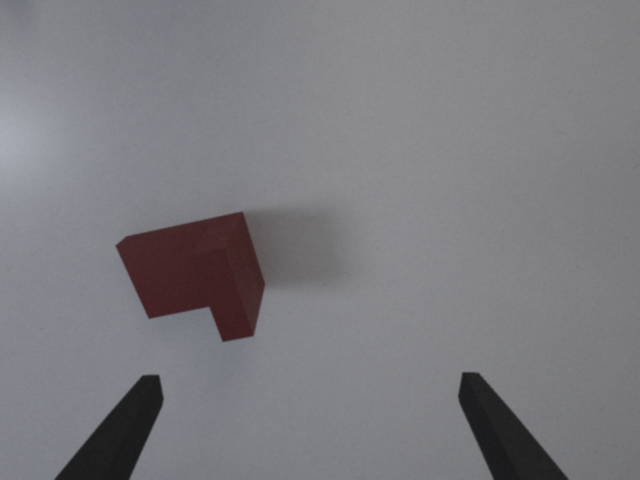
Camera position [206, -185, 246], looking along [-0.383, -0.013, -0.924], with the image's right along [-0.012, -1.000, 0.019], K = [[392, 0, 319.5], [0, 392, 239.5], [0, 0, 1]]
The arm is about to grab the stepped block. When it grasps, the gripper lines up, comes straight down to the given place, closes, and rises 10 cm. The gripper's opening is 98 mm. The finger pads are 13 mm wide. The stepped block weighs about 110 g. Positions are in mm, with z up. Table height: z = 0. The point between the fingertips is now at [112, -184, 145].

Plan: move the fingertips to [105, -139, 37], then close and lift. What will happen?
It's held firmly, and lifts cleanly.

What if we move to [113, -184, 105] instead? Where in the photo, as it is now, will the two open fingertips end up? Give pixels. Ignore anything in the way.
[195, 316] and [427, 315]

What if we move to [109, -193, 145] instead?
[191, 393] and [486, 390]
